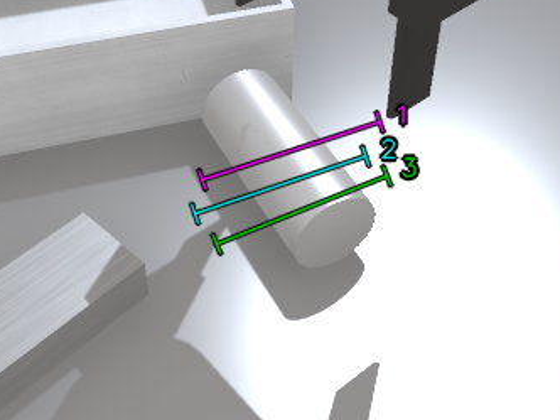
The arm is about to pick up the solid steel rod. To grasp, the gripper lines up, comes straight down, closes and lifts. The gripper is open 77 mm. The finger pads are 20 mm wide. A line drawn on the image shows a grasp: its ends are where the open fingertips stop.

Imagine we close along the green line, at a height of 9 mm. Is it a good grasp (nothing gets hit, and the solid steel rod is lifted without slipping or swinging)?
Yes
